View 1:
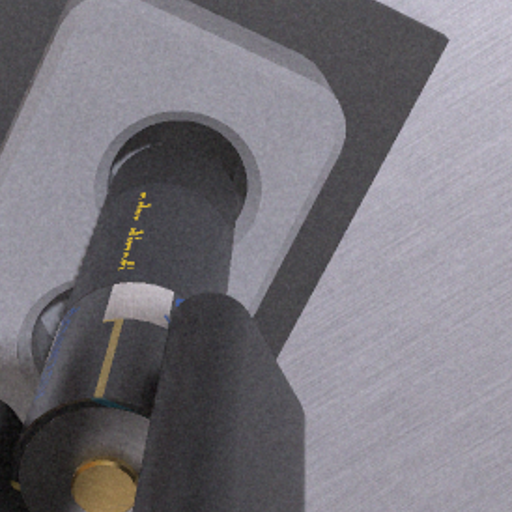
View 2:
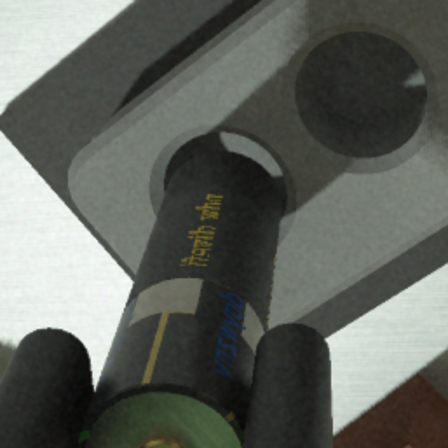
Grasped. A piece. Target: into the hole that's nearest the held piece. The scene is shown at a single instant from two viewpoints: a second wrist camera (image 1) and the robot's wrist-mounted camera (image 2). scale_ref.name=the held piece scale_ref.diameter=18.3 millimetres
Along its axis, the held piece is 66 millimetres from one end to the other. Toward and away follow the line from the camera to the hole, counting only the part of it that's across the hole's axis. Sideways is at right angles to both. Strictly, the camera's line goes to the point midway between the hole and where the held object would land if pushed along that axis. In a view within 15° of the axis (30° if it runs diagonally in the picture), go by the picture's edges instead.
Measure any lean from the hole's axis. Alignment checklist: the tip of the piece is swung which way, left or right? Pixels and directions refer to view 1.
right
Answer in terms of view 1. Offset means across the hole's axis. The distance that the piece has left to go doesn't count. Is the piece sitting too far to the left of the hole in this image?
Yes
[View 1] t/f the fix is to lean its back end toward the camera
true
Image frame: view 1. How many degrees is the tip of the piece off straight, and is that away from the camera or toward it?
3.3°, toward the camera
